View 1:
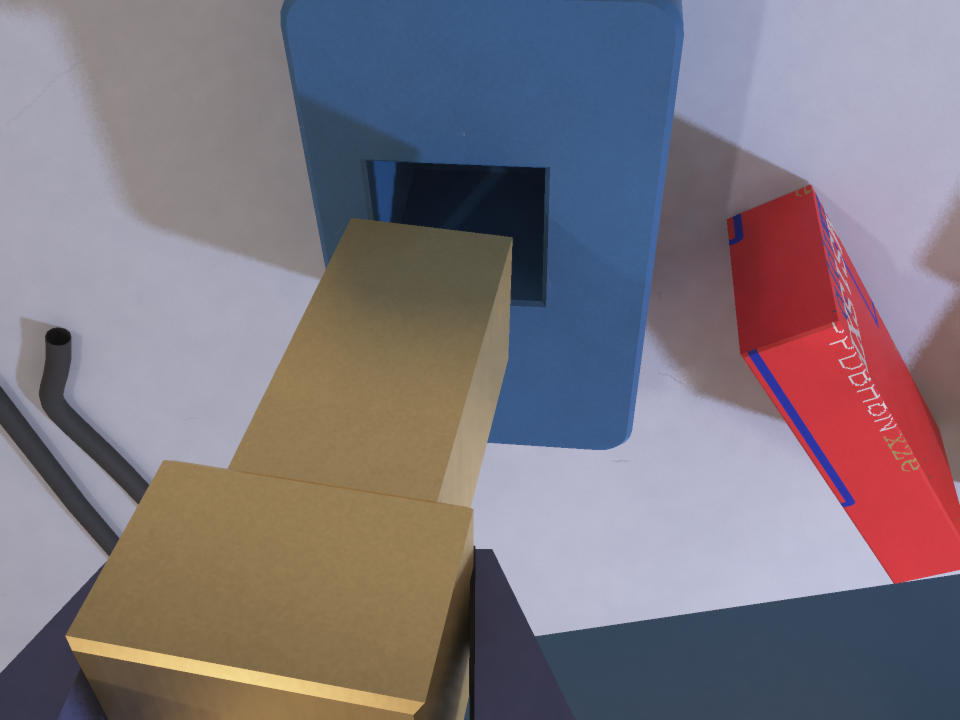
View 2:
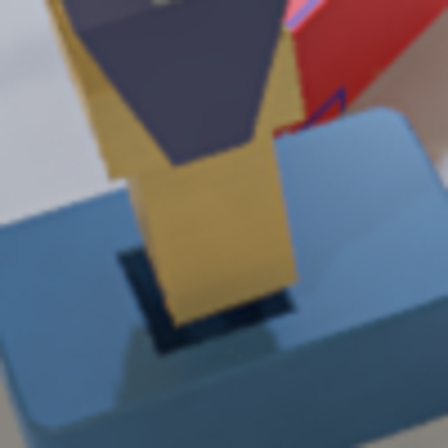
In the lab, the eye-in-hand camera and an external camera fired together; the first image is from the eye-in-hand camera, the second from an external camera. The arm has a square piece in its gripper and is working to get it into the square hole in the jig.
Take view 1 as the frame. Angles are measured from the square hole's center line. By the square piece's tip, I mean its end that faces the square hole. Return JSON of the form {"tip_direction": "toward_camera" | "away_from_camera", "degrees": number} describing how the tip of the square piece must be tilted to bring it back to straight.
{"tip_direction": "toward_camera", "degrees": 2}
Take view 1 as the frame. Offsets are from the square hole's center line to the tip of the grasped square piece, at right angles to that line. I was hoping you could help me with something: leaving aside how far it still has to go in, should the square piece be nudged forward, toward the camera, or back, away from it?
forward
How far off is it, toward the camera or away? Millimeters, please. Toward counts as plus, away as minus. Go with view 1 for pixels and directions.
-3.7 mm
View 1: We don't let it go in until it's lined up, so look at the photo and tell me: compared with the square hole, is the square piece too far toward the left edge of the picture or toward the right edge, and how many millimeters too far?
Toward the left edge, 2.6 mm
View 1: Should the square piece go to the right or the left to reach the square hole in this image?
The right
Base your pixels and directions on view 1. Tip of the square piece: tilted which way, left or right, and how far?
5° to the right
